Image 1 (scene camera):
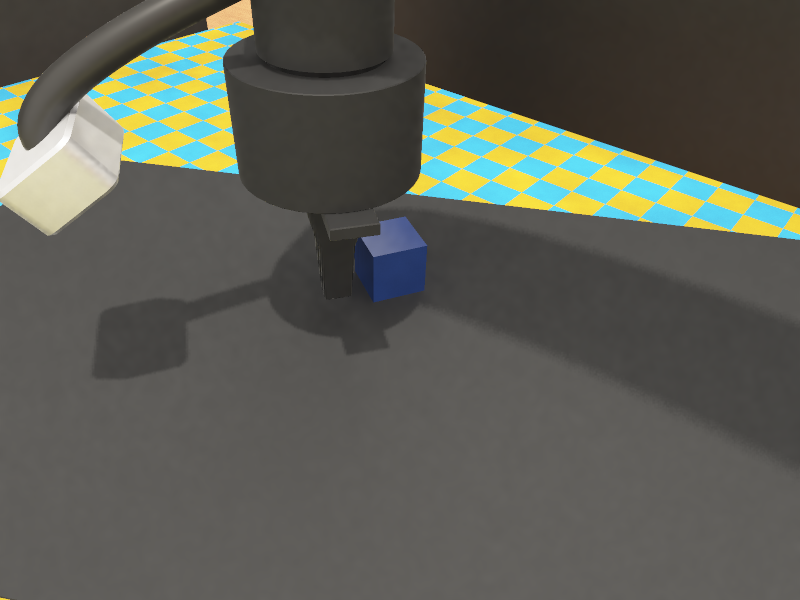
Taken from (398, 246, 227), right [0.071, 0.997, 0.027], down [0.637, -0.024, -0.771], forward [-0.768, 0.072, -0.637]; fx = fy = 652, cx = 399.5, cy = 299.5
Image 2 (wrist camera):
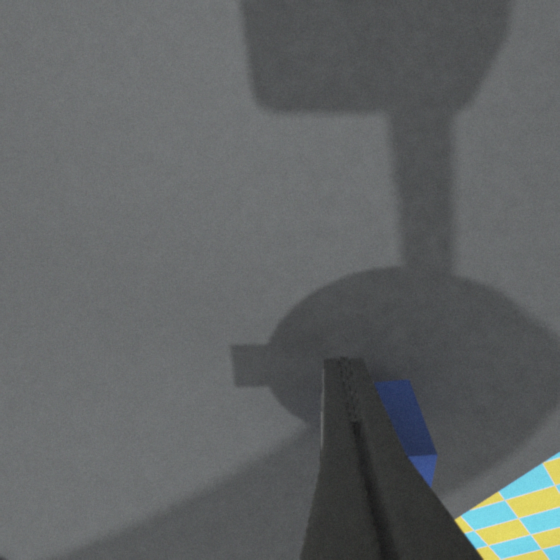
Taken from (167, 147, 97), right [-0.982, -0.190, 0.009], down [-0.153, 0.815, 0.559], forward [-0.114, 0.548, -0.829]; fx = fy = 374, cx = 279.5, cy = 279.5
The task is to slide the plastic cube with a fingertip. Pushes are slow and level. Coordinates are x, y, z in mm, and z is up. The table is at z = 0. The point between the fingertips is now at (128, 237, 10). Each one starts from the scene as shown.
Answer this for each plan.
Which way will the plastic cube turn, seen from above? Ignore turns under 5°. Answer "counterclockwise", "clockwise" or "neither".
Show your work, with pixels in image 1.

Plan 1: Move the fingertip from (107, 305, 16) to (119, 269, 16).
Center of mass: (389, 258)
Path: (459, 256) to (395, 271)
Looking along the push, its line passes 13 mm left of the center of mass.
Pushing on the left turns it clockwise.
Answer: clockwise

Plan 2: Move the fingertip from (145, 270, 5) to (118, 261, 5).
Center of mass: (389, 258)
Path: (400, 317) to (380, 285)
Looking along the push, its line passes 9 mm left of the center of mass.
Pushing on the left turns it clockwise.
Answer: clockwise
